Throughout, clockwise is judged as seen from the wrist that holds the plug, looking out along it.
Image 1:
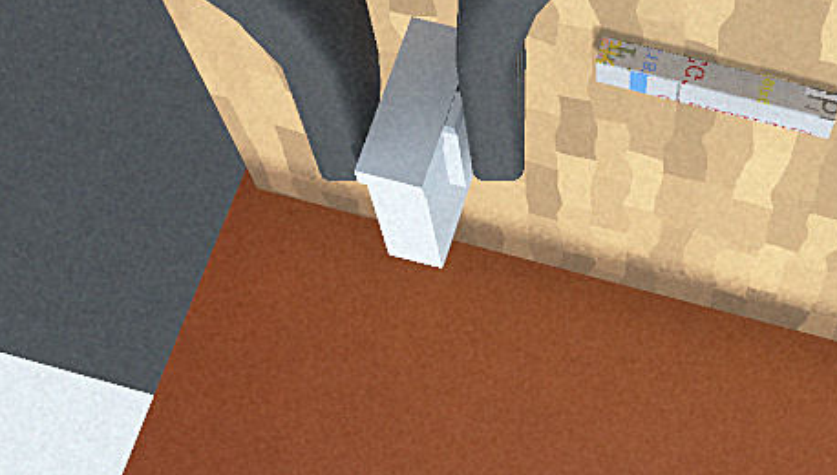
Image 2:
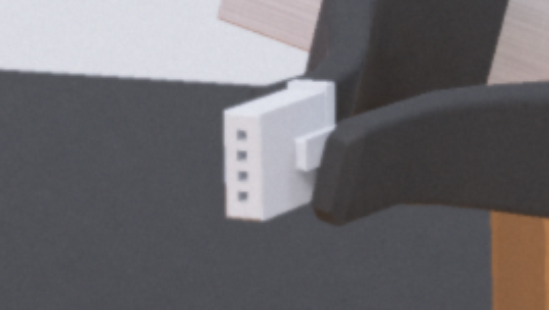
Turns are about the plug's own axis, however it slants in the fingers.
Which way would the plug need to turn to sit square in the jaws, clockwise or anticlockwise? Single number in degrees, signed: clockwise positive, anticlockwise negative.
-15.3
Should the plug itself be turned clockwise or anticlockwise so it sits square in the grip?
anticlockwise
